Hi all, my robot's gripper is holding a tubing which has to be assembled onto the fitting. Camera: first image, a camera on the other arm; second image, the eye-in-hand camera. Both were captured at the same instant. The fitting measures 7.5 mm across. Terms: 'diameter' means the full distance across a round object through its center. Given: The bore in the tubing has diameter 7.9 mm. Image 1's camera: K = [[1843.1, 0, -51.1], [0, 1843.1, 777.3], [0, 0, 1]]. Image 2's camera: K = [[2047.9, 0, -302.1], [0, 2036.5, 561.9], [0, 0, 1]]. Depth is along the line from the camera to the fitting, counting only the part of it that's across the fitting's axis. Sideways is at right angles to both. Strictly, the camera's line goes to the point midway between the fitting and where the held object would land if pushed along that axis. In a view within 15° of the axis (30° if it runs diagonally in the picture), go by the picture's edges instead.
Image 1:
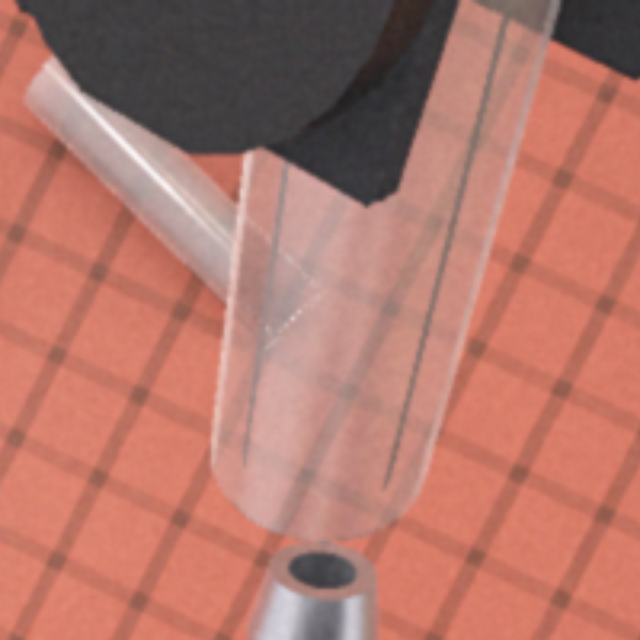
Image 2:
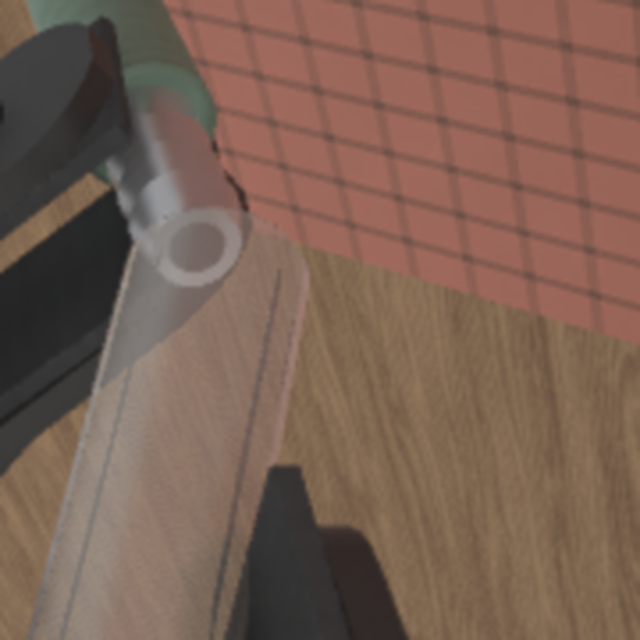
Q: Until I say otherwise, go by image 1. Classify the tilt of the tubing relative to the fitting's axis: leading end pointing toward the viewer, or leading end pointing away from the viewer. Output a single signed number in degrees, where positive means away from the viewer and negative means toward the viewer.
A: 22
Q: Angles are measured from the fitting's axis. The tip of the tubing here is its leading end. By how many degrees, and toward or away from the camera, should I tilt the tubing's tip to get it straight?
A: 22 degrees, toward the camera.
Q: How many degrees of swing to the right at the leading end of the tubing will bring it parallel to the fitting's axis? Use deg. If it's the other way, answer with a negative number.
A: 2
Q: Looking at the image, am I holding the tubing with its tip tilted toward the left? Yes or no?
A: Yes
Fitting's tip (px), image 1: (322,570)
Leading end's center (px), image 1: (317,458)
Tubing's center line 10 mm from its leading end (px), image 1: (343,325)
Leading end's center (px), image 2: (217,275)
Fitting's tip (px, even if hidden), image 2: (197,247)
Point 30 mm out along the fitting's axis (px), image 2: (303,496)
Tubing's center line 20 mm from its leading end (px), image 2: (167,496)
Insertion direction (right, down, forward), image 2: [0.01, -0.58, 0.82]
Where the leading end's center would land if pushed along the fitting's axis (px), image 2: (197,230)
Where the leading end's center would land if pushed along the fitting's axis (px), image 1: (302,562)
